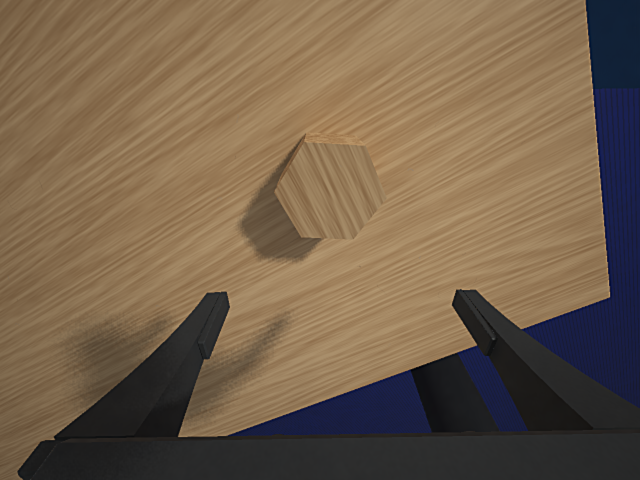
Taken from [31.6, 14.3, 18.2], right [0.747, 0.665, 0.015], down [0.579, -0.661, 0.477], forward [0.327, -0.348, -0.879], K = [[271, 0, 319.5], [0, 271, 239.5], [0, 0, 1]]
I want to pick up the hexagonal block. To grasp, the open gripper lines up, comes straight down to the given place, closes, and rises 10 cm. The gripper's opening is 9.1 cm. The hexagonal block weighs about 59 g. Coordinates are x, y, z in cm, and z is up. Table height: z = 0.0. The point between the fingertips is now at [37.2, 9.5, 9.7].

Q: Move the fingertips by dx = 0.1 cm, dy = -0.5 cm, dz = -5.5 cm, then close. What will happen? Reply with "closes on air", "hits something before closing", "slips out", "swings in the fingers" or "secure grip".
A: closes on air
